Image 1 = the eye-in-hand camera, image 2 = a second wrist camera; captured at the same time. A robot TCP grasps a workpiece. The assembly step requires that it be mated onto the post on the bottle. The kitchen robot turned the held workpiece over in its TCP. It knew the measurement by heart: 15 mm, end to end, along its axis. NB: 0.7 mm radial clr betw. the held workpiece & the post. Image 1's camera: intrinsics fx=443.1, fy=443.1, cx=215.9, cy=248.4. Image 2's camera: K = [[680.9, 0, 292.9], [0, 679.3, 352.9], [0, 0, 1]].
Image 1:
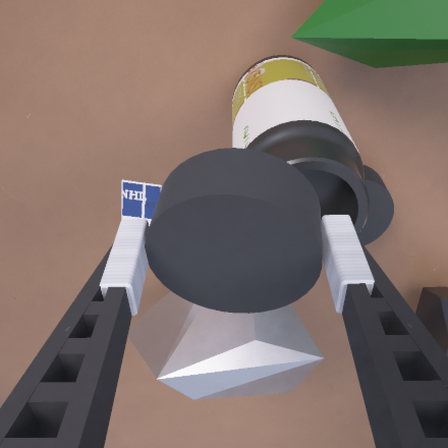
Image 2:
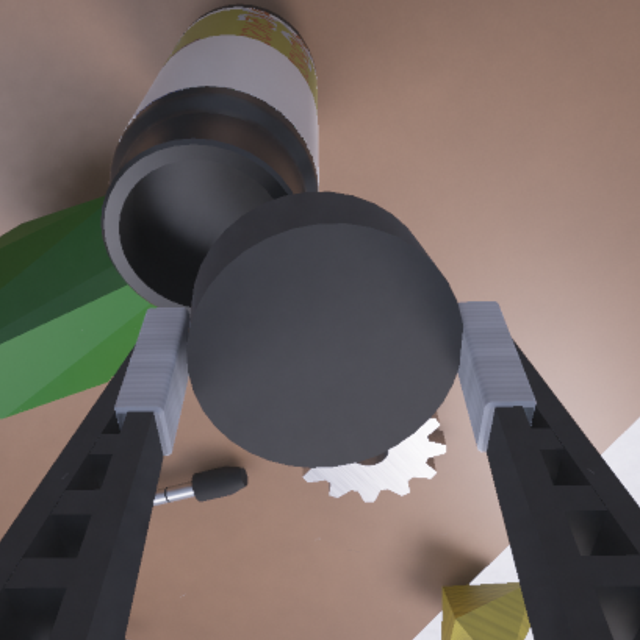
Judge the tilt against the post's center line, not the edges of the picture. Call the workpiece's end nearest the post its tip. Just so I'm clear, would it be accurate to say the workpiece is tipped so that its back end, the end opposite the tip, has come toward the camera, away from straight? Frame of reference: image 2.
Yes

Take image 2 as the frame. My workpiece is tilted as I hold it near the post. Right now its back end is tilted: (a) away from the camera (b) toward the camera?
b

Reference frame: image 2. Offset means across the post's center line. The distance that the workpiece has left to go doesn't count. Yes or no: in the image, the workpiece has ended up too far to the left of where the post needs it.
No

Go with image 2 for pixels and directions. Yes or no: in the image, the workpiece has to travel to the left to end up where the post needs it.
Yes

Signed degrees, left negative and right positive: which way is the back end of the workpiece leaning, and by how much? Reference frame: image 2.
+5°

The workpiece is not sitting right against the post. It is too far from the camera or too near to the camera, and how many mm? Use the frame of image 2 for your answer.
Too far from the camera, by 4 mm.

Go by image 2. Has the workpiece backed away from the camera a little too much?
Yes
